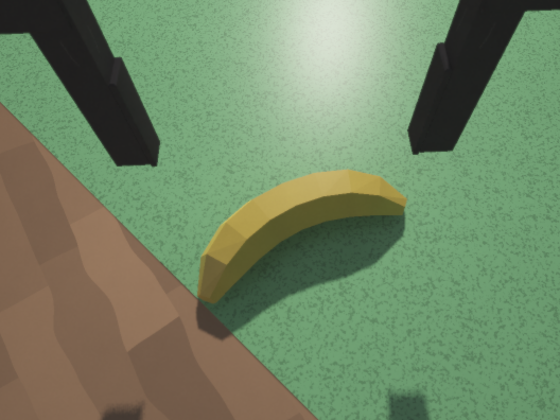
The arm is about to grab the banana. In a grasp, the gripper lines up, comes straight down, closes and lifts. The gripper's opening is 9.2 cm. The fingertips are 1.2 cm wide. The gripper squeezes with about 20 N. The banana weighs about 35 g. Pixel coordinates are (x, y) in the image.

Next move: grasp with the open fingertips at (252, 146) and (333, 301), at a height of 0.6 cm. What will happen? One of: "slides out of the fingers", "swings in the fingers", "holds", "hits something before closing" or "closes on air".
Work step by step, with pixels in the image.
Way in: clear.
The fingers overlap it by 1.7 cm from their tips.
Width at the pads: 2.6 cm
Once gripped, the pads press on it head-on.
Weight: about 35 g
Center of mass: (294, 216), 0.5 cm horizontally from the middle of where it's gripped
The pads can hold that.
Answer: holds
